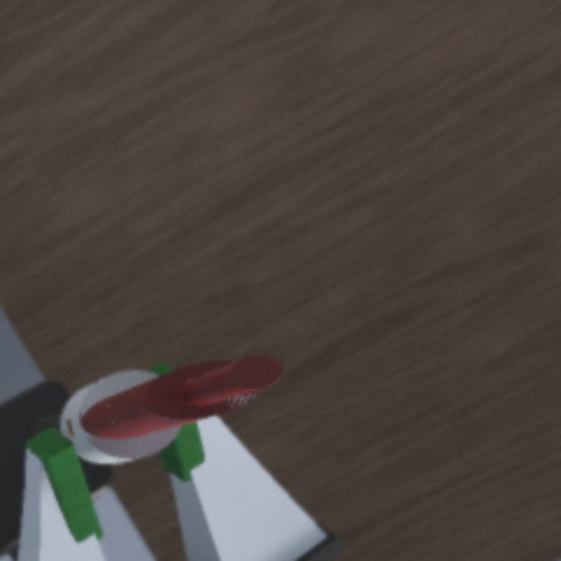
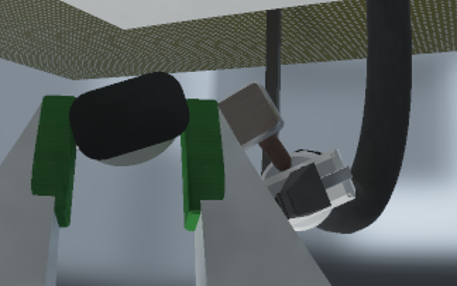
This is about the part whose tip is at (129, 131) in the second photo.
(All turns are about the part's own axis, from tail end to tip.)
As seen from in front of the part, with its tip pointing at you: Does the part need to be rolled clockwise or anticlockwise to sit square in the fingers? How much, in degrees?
anticlockwise, 18.4°
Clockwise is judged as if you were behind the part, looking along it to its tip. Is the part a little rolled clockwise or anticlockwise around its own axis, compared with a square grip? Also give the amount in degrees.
anticlockwise, 18.4°
